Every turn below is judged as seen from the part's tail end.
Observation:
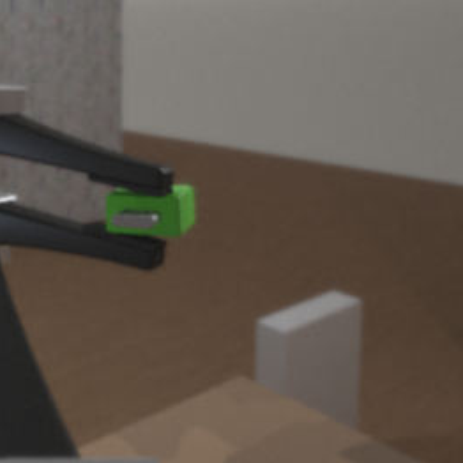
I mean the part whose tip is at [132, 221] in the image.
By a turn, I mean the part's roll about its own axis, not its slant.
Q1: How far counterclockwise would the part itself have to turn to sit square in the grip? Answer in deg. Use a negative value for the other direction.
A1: 9
